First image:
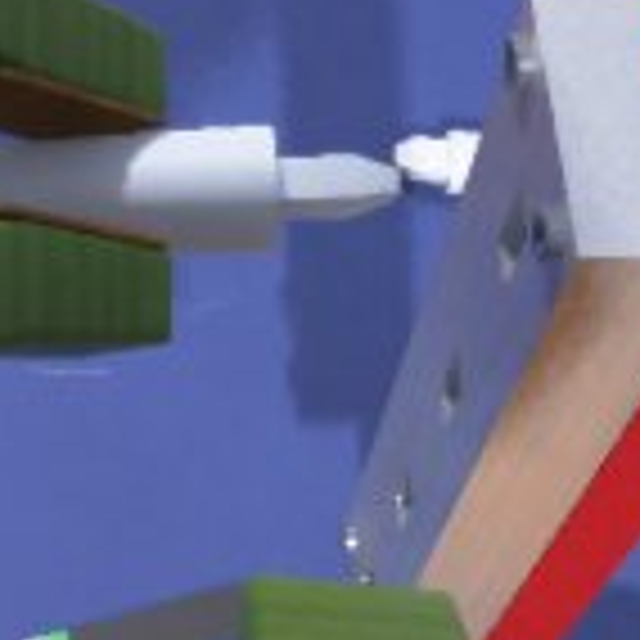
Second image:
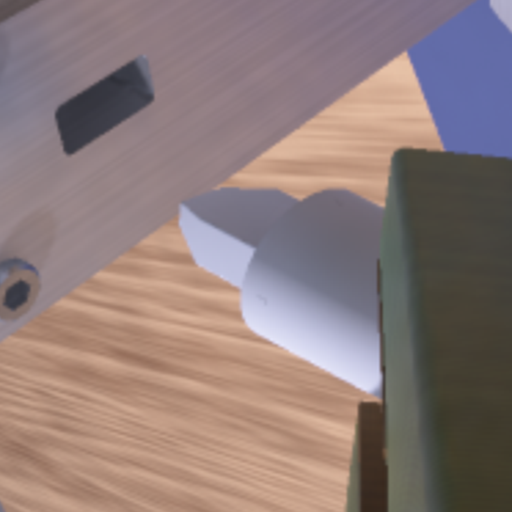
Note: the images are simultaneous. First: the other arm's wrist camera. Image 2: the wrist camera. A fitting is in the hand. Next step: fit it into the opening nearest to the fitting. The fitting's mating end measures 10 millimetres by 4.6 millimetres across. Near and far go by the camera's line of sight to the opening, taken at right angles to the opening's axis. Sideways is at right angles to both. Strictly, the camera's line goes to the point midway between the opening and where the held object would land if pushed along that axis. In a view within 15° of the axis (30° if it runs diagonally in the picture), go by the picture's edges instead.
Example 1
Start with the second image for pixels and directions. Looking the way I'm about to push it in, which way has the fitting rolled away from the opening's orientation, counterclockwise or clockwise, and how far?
Clockwise, 19°.
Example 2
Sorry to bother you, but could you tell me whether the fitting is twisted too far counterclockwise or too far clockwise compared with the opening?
Clockwise
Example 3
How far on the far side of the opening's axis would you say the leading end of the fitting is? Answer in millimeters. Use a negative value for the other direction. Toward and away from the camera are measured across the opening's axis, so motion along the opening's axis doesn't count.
5.2
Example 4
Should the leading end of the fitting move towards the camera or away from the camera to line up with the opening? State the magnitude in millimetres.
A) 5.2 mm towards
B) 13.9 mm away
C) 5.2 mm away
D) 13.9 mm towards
A
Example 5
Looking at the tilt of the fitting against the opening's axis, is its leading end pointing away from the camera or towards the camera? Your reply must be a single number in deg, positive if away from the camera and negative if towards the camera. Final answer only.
-1
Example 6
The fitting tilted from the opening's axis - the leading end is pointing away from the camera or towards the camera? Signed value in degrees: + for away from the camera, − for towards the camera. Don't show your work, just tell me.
-1
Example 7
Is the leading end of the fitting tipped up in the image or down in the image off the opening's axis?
down
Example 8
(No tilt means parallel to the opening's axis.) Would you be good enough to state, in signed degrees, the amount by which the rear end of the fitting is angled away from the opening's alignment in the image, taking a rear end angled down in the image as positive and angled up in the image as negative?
-2°
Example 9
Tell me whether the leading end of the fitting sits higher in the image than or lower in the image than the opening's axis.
lower
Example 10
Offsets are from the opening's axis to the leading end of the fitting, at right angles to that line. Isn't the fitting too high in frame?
No
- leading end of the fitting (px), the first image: [396, 185]
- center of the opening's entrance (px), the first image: [512, 237]
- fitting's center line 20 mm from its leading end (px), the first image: [208, 192]
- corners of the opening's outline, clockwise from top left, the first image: [520, 186], [527, 234], [505, 287], [498, 240]
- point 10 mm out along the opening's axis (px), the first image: [420, 238]
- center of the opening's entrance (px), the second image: [106, 104]
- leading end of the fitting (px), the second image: [200, 206]
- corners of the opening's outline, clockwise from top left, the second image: [53, 109], [146, 51], [156, 100], [65, 158]
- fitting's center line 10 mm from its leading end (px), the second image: [279, 247]
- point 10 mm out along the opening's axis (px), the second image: [175, 143]
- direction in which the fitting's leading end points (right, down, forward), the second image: [-0.76, -0.28, 0.59]
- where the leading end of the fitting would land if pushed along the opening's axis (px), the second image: [118, 158]
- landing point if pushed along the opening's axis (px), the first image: [504, 185]
